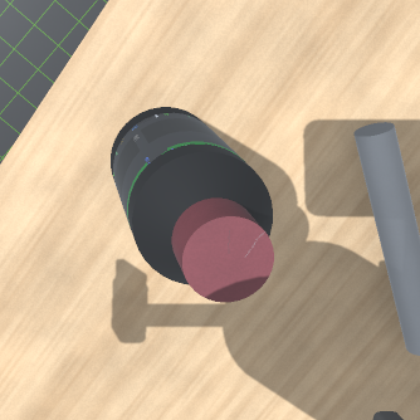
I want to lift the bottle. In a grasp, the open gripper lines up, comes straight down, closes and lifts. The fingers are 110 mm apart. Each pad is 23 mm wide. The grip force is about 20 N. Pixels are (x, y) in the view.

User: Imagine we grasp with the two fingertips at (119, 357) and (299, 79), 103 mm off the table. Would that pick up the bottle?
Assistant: Yes.
